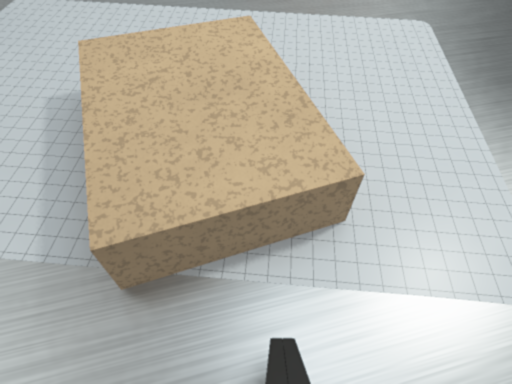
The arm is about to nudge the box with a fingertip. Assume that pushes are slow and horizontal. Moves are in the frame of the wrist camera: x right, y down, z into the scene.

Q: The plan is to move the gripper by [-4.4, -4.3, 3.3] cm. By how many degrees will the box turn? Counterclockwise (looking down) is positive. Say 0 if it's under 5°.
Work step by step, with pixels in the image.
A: The push goes from [281, 347] to [169, 206].
In the image, it goes mostly up.
The center of mass is at [199, 122]. Projected to the push's height, it's at [200, 126].
The push's line passes left of the center of mass.
Pushing up, left of the center of mass, turns it clockwise.
Answer: -11
